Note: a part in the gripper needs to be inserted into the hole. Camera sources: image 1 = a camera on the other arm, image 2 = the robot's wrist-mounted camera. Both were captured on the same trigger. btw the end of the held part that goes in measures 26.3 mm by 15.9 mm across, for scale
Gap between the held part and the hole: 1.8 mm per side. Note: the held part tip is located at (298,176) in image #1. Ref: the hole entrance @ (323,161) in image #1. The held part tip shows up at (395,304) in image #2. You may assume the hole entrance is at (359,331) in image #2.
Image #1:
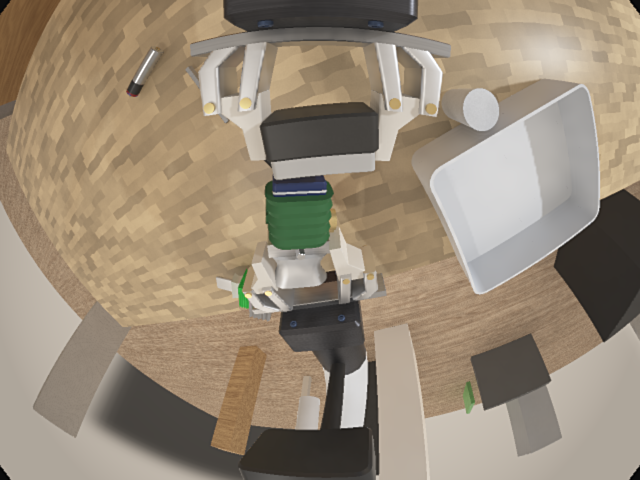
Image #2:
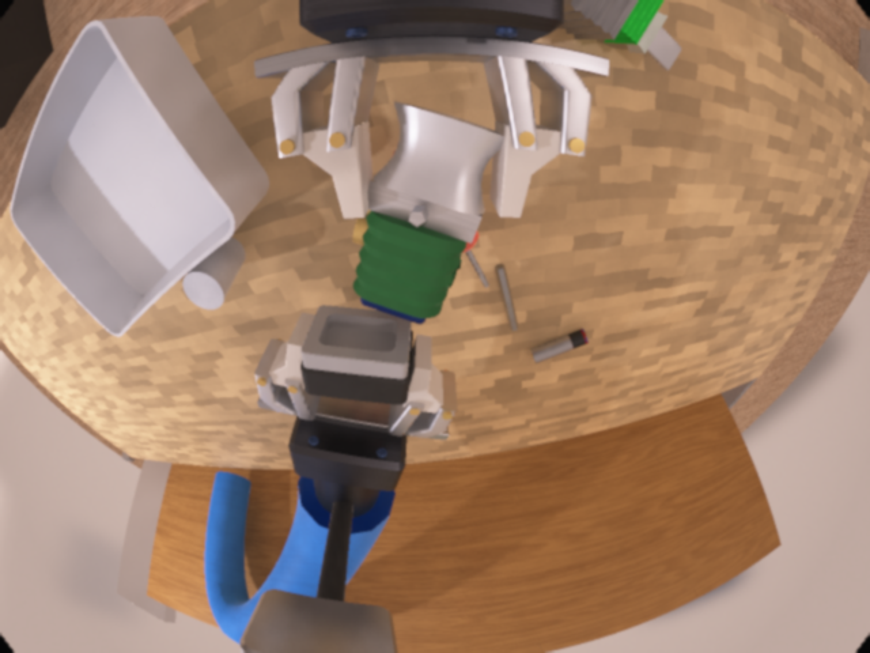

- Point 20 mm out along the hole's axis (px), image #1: (327,199)
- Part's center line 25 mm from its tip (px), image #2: (411,249)
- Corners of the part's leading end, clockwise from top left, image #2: (372,284), (428,303), (422,325), (360,304)
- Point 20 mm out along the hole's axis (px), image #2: (359,289)
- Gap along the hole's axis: 9.6 mm
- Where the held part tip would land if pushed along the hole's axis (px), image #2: (394,322)
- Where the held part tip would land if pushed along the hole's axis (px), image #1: (295,158)
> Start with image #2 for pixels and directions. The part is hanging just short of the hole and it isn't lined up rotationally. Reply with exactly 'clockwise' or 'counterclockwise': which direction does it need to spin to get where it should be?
counterclockwise
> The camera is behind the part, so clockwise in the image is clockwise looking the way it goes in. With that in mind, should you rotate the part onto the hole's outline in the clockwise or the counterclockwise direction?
Rotate it in the counterclockwise direction.
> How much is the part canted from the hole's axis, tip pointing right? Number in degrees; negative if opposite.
-8.7
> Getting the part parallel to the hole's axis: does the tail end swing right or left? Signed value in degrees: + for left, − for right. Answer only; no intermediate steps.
8.7
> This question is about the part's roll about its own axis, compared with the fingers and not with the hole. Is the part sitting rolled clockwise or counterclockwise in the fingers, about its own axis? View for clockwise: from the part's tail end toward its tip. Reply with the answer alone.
Clockwise
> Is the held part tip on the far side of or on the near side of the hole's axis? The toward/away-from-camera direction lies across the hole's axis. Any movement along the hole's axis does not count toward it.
Far side
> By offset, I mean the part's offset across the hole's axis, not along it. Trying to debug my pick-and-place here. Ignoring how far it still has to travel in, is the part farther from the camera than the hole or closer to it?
Farther
